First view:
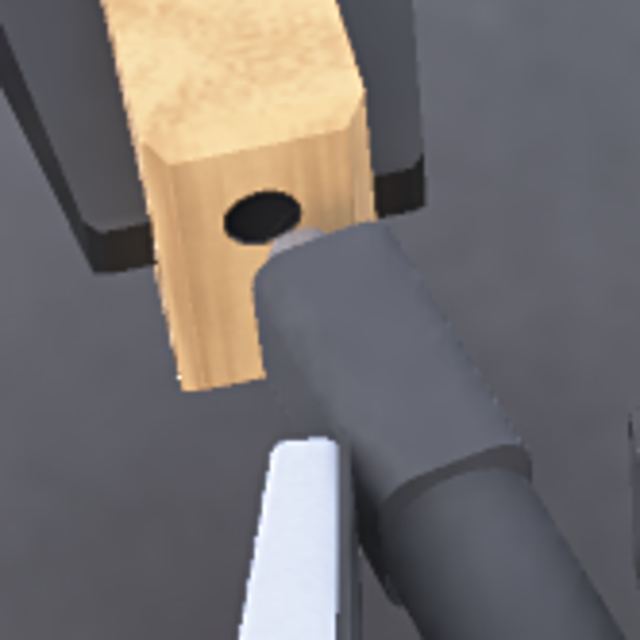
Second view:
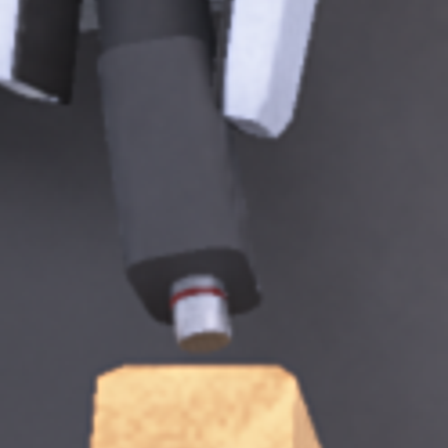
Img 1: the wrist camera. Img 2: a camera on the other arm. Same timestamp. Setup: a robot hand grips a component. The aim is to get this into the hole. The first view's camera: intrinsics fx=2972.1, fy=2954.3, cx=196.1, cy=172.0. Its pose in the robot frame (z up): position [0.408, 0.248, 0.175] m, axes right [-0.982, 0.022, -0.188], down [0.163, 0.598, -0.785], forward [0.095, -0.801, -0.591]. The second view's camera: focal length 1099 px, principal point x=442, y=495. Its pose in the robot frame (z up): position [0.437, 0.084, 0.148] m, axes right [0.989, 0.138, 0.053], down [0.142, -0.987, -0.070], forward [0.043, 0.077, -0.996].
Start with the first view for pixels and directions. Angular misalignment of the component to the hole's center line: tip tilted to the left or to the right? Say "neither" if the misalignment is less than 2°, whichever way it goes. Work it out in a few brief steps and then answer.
Tip at x=297, y=251
30 mm back along its center line: x=504, y=607
If it were straight, that would be at x=406, y=639
The difference has a component of 103.3 px to the right
At about 17.83 px/mm, that's 103.3 / 17.83 = 5.8 mm
Its tail end leans asin(5.8 / 30) = 11° that way, so its tip points to the left
Answer: Left
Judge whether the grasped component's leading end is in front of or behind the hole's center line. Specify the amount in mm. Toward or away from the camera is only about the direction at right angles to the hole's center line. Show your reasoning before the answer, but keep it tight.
The first view: tip at x=297, y=251, hole at x=262, y=218
The second view: tip at x=205, y=341, hole at x=223, y=396
Let g be the gap along the axis, d the offset away from the first view's camera, and s the offset to the right in the first view
s ≈ 1.6 mm
In the first view it looks 2.6 mm out along the axis: 0.75 g + 0.67 d = 2.6
In the second view it looks 4.3 mm out along the axis: 0.94 g - 0.33 d - 0.04 s = 4.3
Solving: g = 4.3 mm, d = -0.9 mm
Answer: In front, 0.9 mm
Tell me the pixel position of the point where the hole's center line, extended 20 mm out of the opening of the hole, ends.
x=327, y=458
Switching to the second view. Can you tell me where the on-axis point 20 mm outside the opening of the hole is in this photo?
x=235, y=176
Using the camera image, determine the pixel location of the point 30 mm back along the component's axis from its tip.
x=157, y=28
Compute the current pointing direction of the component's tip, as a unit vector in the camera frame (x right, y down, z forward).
[0.19, 0.95, -0.24]
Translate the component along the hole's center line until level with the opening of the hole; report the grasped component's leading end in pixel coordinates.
x=202, y=392
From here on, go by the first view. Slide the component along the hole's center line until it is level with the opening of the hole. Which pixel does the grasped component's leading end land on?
x=283, y=202
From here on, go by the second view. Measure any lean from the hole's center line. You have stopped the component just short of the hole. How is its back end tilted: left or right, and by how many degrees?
Left, 11°
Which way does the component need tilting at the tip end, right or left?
Left
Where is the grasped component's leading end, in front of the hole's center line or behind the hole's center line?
In front
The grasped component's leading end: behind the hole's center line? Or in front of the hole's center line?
In front
